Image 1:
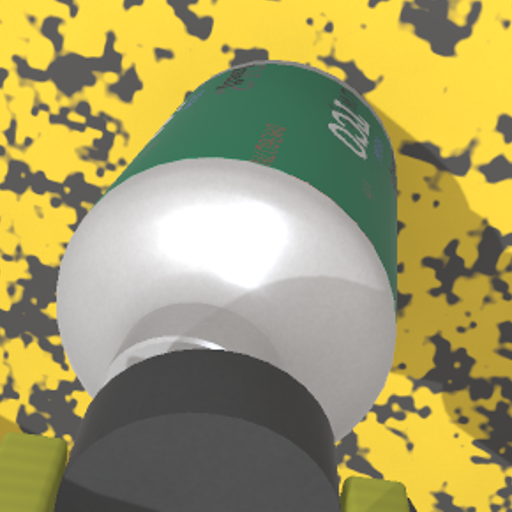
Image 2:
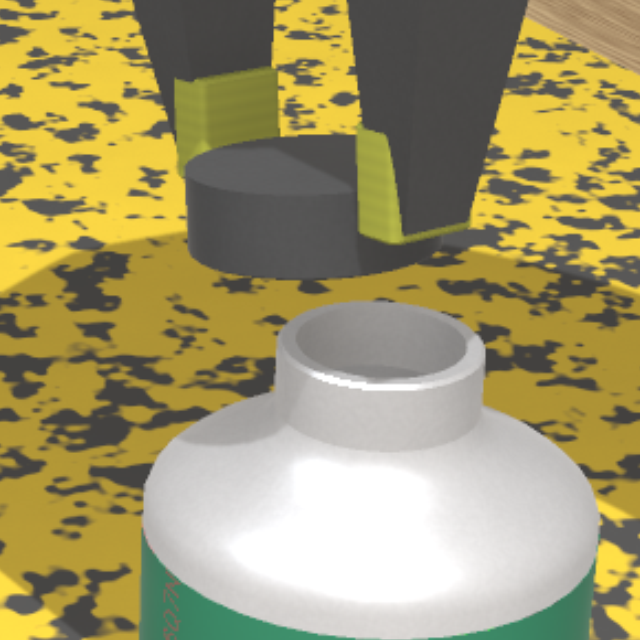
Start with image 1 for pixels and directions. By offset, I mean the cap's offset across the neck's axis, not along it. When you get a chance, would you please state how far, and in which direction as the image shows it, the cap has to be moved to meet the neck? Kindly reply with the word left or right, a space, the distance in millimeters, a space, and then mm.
left 4.5 mm
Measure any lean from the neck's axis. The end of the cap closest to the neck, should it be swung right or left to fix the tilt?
It should be swung right.
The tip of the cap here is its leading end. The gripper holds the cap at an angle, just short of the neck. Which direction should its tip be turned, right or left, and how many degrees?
Right, 8 degrees
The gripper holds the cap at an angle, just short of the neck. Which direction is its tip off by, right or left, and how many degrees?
Left, 8 degrees
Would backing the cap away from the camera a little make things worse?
No
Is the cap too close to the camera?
Yes.
